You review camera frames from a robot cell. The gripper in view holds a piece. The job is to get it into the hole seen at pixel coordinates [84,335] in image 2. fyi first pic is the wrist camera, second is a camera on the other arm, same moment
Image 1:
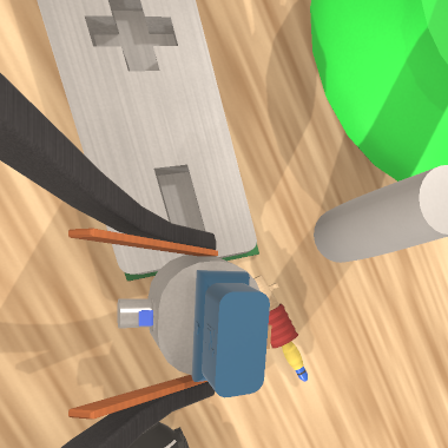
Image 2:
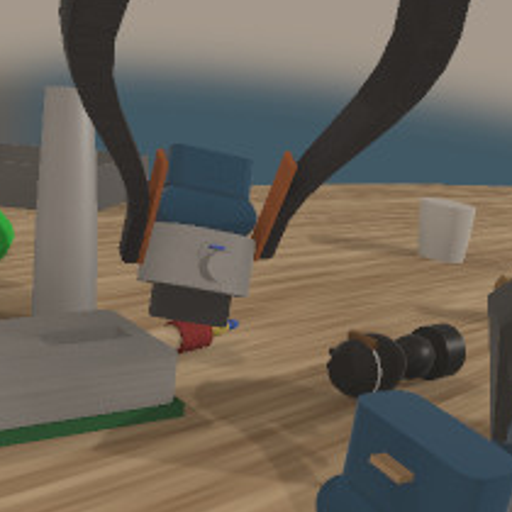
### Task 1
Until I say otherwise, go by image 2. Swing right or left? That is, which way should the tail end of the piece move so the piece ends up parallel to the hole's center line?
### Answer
left
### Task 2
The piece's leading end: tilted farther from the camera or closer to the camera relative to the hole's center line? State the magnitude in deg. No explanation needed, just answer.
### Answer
17° closer
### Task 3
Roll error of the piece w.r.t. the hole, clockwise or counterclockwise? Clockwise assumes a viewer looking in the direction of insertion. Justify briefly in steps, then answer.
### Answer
Across its leading end, its midline runs from (152, 316) to (220, 327)
Matched to the hole, that would run from (156, 317) to (216, 326)
So it's rolled about 16° clockwise
=> clockwise
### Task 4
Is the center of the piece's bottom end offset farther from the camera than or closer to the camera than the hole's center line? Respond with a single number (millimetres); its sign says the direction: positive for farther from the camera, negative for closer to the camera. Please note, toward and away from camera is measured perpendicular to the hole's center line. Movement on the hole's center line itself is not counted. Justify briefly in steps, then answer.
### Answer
Leading end at (187, 322), hole at (84, 335)
Gap along the axis ≈ 2.6 mm
Pushed straight in, it lands at (186, 330)
Its miss has a component of 12.5 px farther from the camera
Scale that way ≈ 1.12 px/mm
Offset = 12.5 / 1.12 = 11.2 mm
=> 11.2
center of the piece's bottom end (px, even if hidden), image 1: (190, 299)
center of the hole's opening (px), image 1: (181, 205)
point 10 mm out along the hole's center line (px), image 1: (179, 200)
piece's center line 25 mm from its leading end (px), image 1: (212, 318)
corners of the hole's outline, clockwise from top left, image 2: (35, 334), (116, 325), (132, 336), (49, 346)
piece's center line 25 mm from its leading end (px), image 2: (199, 237)
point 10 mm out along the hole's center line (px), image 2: (85, 301)
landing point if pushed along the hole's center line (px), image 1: (191, 299)
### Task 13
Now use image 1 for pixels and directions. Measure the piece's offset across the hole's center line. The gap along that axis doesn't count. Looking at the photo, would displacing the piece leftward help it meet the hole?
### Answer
Yes
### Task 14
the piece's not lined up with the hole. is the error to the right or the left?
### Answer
to the right
